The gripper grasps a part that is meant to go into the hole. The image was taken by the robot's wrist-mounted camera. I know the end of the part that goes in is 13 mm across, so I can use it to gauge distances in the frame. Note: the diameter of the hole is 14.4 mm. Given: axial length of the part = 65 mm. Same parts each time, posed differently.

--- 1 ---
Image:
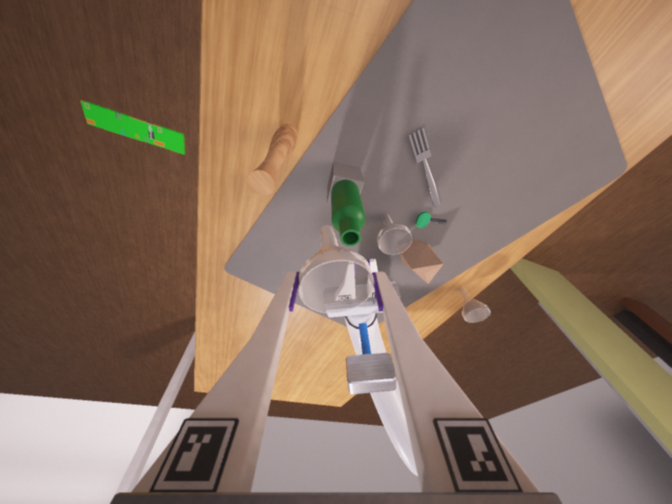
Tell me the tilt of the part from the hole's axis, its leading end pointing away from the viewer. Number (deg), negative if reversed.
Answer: 2.2
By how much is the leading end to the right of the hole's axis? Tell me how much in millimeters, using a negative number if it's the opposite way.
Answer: -20
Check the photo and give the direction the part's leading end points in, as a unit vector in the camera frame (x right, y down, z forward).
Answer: [-0.13, -0.60, 0.79]

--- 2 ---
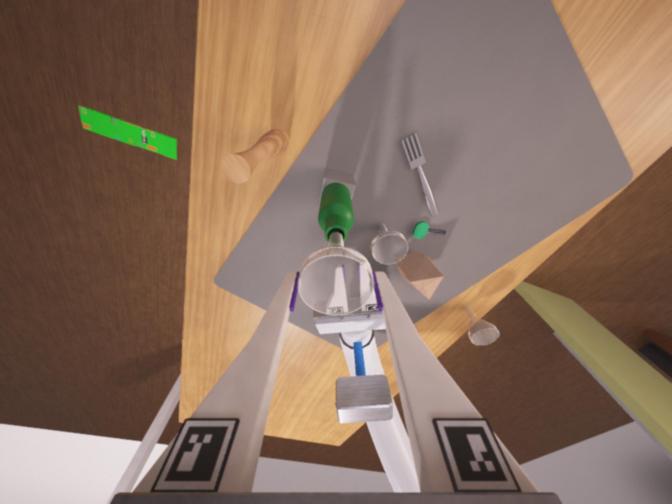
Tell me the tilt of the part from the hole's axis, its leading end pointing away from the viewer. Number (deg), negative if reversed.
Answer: 3.3
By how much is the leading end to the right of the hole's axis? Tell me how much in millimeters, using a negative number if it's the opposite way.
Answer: 0
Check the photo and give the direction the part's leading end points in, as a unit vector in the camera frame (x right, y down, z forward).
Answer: [0.00, -0.50, 0.87]

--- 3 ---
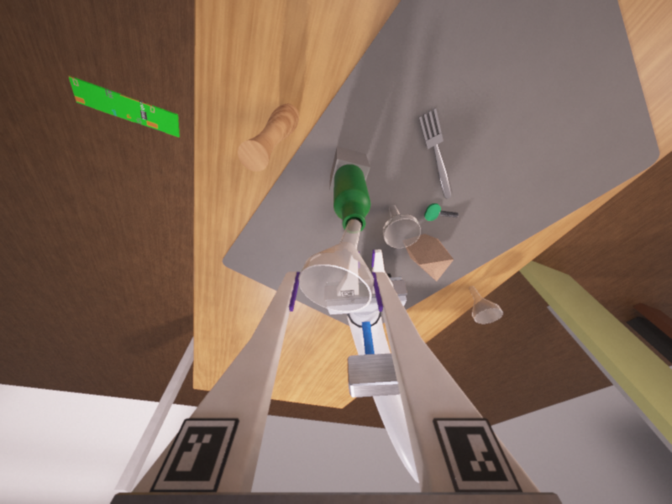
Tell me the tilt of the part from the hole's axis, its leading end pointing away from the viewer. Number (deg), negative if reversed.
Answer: -2.7
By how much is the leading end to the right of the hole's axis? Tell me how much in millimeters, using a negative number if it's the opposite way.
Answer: 0
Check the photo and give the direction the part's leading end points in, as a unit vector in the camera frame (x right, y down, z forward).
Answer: [0.24, -0.68, 0.69]

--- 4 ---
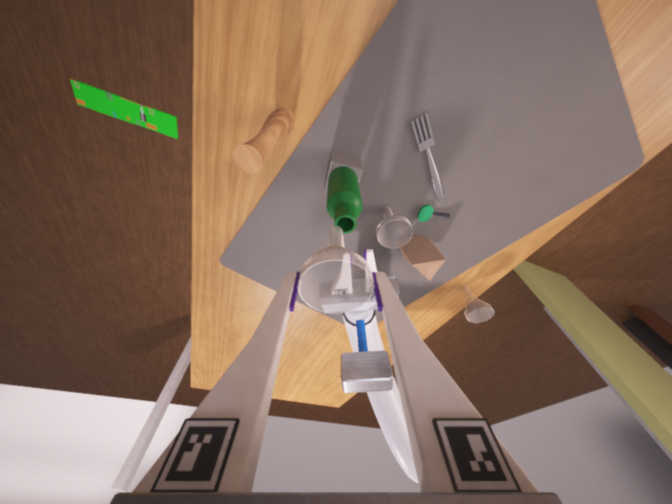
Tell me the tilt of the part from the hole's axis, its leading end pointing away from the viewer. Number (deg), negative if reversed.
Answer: 3.2
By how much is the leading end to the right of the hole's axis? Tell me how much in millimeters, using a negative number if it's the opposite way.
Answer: -8
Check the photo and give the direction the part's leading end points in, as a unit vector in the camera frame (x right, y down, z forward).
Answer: [0.00, -0.60, 0.80]

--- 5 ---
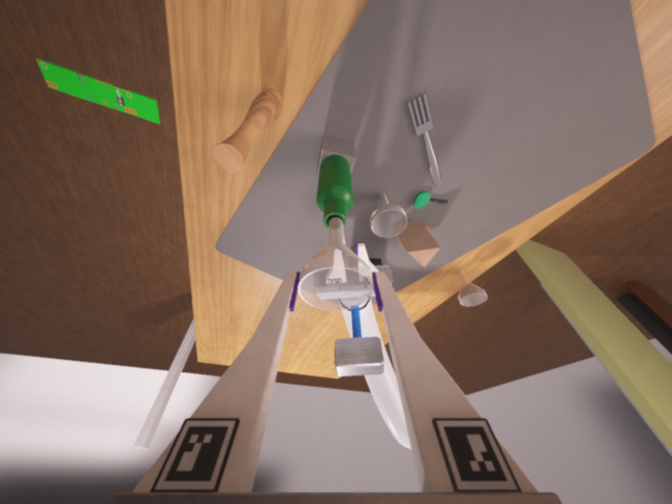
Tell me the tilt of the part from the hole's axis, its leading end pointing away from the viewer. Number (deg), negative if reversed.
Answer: 0.0
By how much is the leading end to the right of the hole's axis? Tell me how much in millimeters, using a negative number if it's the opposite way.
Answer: 1
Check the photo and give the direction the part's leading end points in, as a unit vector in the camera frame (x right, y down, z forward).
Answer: [0.00, -0.72, 0.70]

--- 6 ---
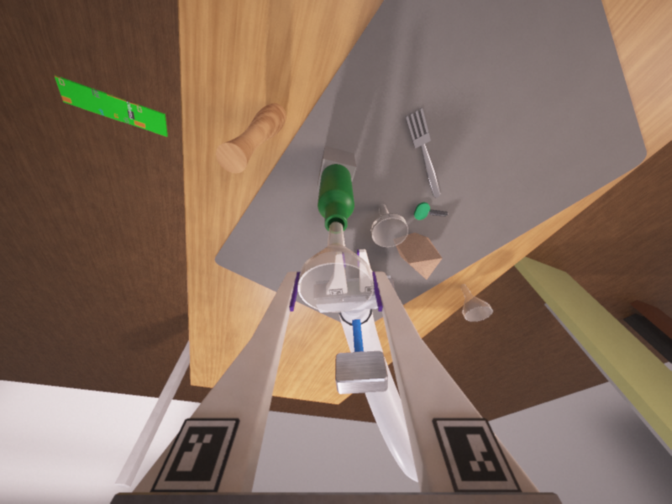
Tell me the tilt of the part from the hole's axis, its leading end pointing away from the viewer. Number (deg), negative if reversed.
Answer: 0.0
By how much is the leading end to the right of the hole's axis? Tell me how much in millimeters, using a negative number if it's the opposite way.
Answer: 0
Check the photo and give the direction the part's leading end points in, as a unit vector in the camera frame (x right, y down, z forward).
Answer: [0.00, -0.65, 0.76]
